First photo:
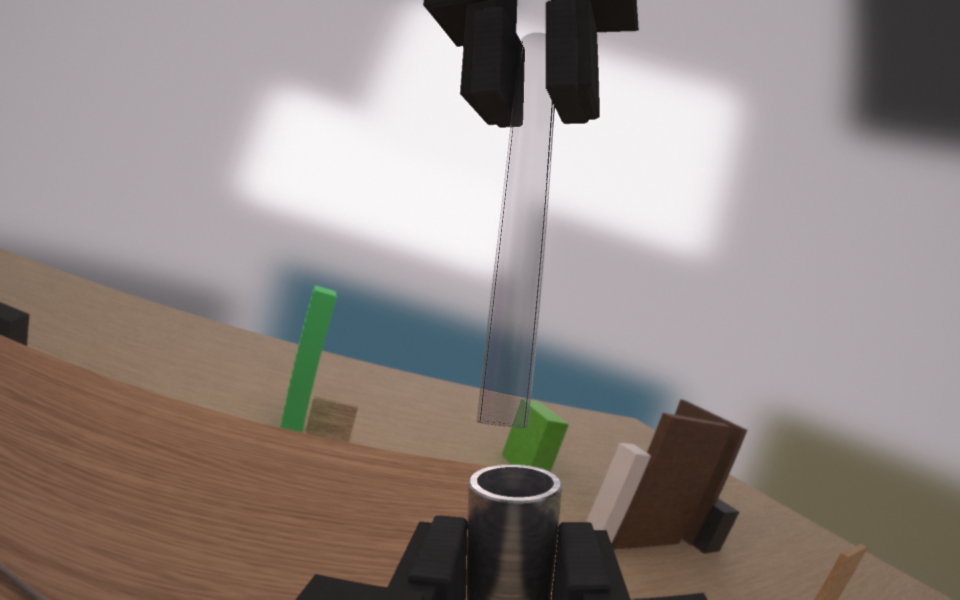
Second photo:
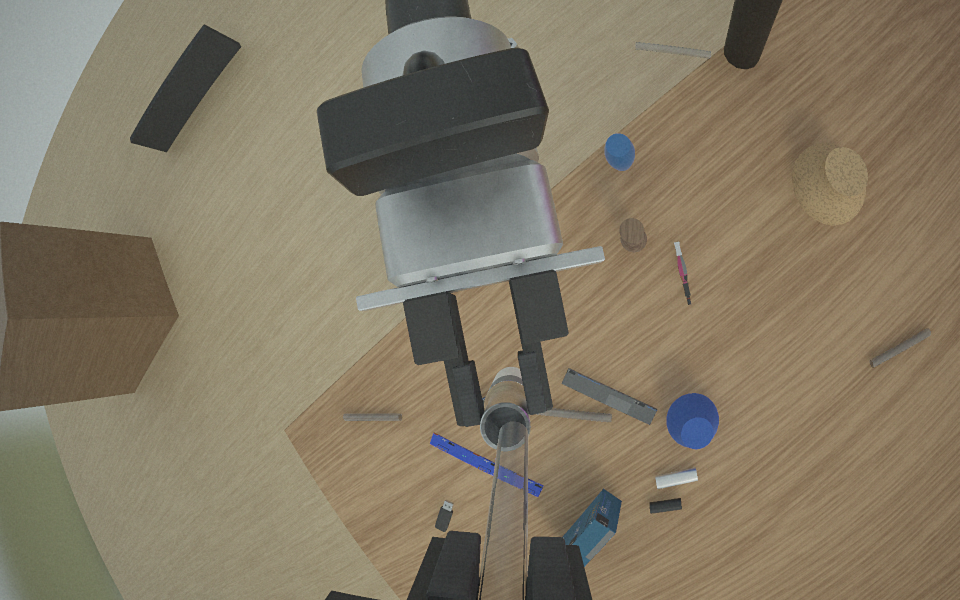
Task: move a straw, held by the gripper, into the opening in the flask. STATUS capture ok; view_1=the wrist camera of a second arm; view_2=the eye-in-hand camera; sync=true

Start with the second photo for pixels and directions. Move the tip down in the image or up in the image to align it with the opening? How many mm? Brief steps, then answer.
Tip at [513, 434], opening at [505, 427]
Gap along the axis ≈ 11.6 mm
Pushed straight in, it lands at [513, 427]
Its miss has a component of 0.0 px down in the image
Scale that way ≈ 2.66 px/mm
Offset = 0.0 / 2.66 = 0.0 mm
Final answer: 0.0 mm

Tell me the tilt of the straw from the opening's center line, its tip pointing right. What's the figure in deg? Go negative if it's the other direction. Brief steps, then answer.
Tip at [513, 434]
50 mm back along its center line: [507, 524]
If it were straight, that would be at [511, 481]
The difference has a component of 3.5 px left
At about 4.22 px/mm, that's 3.5 / 4.22 = 0.8 mm
Its tail end leans asin(0.8 / 50) = 1° that way, so its tip points right
Final answer: 1

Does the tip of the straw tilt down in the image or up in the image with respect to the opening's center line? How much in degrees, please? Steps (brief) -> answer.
Tip at [513, 434]
50 mm back along its center line: [507, 524]
If it were straight, that would be at [511, 481]
The difference has a component of 44.8 px down in the image
At about 3.8 px/mm, that's 44.8 / 3.8 = 11.8 mm
Its tail end leans asin(11.8 / 50) = 14° that way, so its tip points up in the image
Final answer: Up, 14 degrees
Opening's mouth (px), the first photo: [515, 481]
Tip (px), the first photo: [502, 424]
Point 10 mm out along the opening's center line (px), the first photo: [517, 433]
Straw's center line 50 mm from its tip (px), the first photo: [526, 184]
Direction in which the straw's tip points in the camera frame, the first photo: [-0.11, 0.97, -0.20]
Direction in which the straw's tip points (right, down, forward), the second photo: [0.07, -0.18, 0.98]
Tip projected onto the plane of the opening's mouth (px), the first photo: [499, 479]
